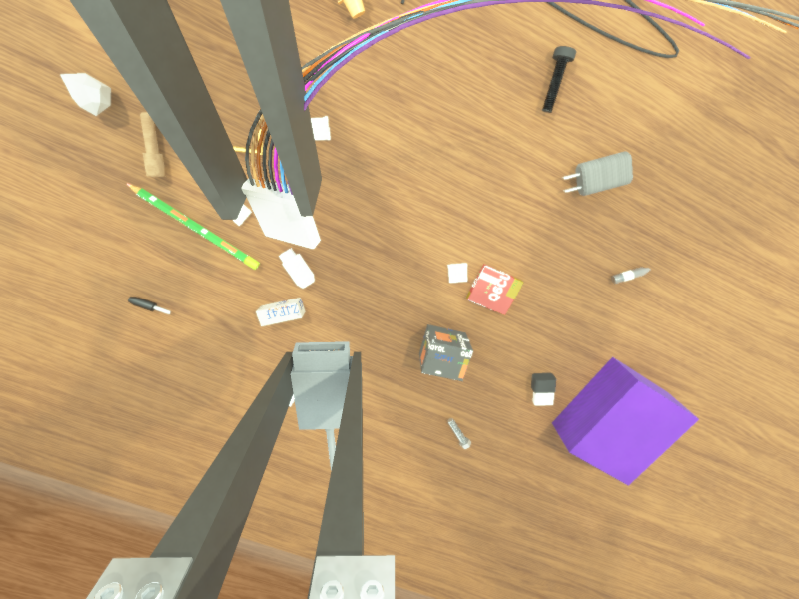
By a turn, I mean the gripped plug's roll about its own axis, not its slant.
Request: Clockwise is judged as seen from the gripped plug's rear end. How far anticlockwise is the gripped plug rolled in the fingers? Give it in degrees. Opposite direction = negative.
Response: -21.8
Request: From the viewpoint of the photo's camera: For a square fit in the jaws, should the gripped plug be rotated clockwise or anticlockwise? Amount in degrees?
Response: 21.8 degrees anticlockwise
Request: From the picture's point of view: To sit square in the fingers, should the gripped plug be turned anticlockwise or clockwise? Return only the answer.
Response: anticlockwise
